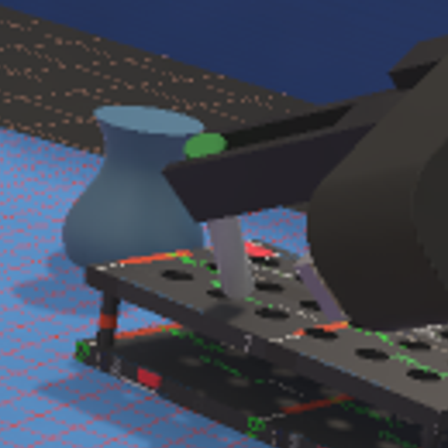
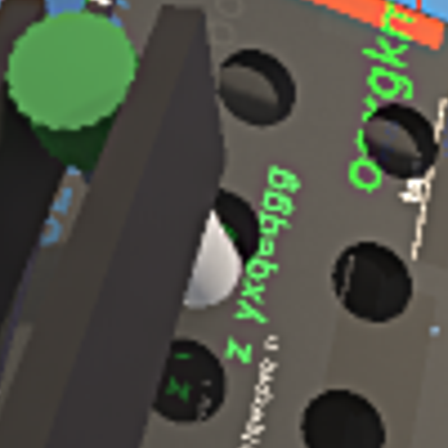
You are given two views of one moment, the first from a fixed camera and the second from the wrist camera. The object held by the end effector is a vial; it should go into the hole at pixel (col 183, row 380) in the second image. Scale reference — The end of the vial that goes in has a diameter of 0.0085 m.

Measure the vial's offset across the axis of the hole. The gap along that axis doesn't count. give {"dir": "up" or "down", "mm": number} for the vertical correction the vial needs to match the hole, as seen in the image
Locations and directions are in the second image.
{"dir": "down", "mm": 11.1}
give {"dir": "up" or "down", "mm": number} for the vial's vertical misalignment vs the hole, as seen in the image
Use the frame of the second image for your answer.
{"dir": "up", "mm": 11.1}
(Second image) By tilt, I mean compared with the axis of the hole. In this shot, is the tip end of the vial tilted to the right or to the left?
It's tilted to the right.
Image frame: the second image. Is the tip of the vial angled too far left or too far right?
Too far right
